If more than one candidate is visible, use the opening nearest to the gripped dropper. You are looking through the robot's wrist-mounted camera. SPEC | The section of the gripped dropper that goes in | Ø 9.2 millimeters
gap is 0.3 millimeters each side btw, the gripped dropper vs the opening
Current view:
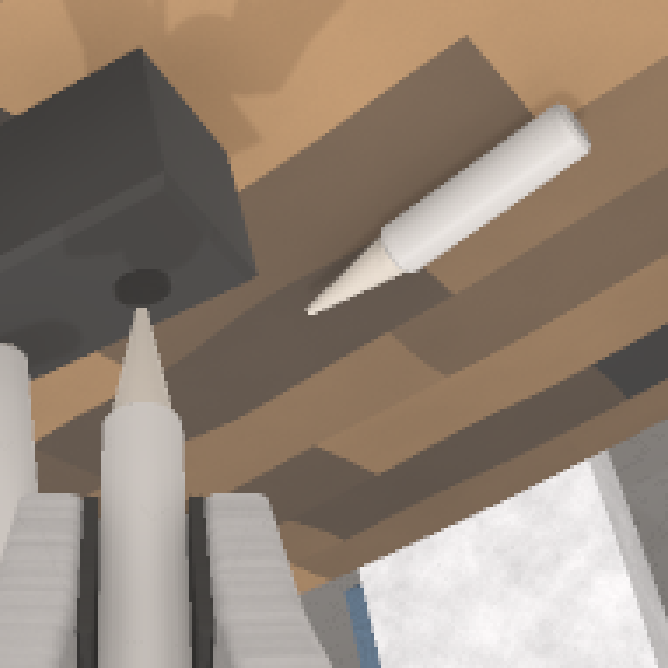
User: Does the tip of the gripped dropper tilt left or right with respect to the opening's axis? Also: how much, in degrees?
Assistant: right, 6°
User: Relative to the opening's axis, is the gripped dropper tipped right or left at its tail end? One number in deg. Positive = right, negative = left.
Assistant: -6
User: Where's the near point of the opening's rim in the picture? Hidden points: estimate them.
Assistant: (139, 269)
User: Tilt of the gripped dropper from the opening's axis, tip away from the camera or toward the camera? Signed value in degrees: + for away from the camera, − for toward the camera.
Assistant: +12
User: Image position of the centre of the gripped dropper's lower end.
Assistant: (141, 311)
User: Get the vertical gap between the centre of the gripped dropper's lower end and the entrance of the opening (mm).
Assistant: 5.5 mm
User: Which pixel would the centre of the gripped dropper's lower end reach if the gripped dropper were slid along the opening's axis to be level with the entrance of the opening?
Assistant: (137, 284)
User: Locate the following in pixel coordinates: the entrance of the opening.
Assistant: (142, 288)
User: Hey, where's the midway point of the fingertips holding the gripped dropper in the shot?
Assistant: (143, 528)
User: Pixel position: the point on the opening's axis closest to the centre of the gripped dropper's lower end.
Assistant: (147, 315)
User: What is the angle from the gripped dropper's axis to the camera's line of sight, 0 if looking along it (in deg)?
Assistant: 41°
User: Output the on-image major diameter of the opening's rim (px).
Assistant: 61 px
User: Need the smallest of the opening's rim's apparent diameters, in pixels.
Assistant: 37 px
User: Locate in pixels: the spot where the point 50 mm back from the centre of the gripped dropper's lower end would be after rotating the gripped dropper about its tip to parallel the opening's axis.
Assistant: (188, 611)
